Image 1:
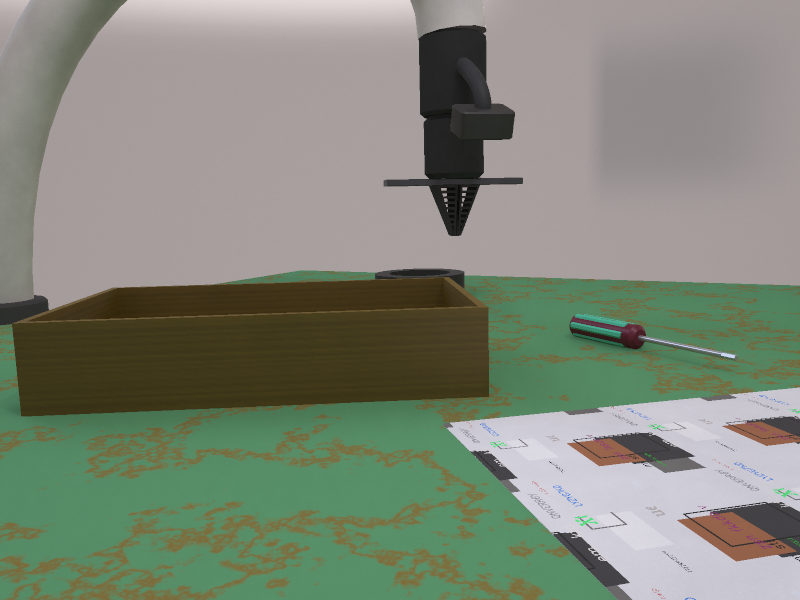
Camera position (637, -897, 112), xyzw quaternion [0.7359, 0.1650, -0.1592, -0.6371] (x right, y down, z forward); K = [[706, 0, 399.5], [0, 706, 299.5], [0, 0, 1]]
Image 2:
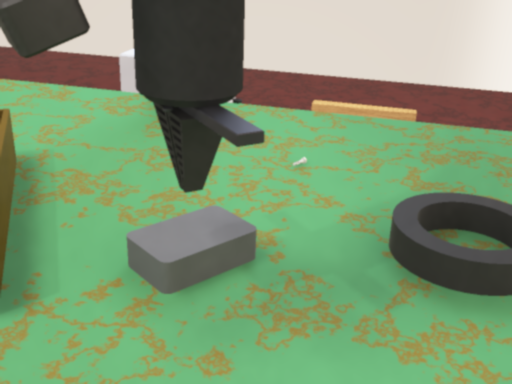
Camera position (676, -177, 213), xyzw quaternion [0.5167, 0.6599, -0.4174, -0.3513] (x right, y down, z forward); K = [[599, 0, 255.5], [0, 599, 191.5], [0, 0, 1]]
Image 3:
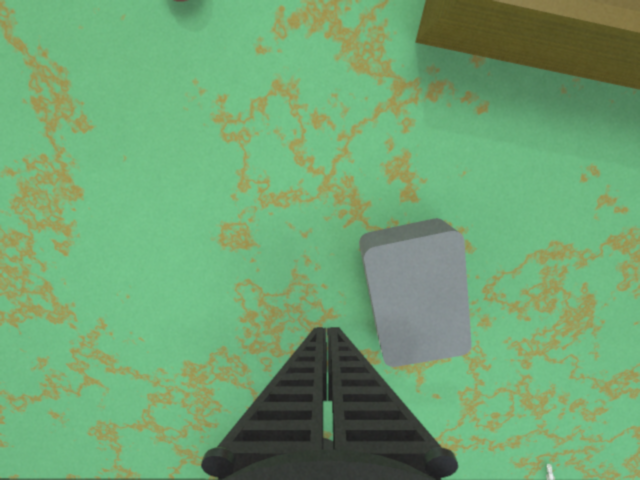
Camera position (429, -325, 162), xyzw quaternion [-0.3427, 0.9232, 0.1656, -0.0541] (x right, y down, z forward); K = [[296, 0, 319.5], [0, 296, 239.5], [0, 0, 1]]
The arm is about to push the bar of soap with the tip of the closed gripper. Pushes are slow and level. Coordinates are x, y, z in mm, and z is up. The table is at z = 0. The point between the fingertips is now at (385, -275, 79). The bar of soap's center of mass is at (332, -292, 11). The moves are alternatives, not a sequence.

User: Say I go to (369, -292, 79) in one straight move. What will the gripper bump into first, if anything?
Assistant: Nothing

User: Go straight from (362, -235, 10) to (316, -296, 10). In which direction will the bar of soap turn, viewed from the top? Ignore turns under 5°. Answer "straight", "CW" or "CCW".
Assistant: CCW

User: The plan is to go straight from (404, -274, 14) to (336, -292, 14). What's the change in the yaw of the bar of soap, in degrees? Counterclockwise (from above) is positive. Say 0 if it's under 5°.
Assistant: -12

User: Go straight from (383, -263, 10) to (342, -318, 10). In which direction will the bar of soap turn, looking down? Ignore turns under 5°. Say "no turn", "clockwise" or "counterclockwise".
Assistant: clockwise

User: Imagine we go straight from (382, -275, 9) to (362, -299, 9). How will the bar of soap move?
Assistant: It slides, and turns clockwise by about 20° (seen from above).

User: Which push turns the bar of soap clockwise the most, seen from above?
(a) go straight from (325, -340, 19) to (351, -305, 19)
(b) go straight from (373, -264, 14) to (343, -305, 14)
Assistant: (b)
